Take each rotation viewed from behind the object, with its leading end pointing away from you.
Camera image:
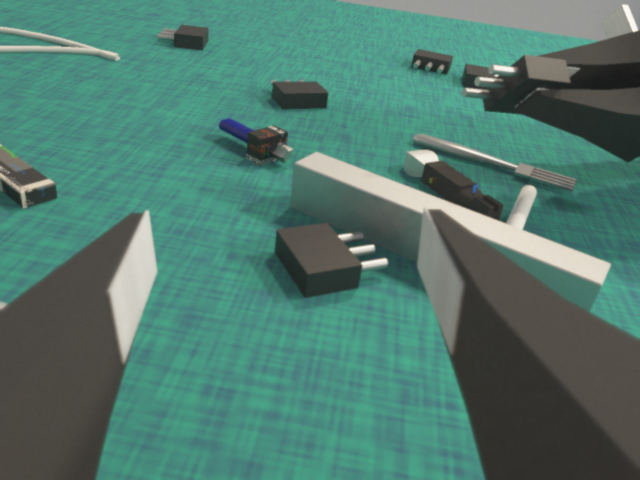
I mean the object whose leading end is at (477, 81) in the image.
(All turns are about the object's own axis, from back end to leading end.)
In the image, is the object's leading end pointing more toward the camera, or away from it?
Toward

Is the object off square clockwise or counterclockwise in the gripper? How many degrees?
Counterclockwise, 5°
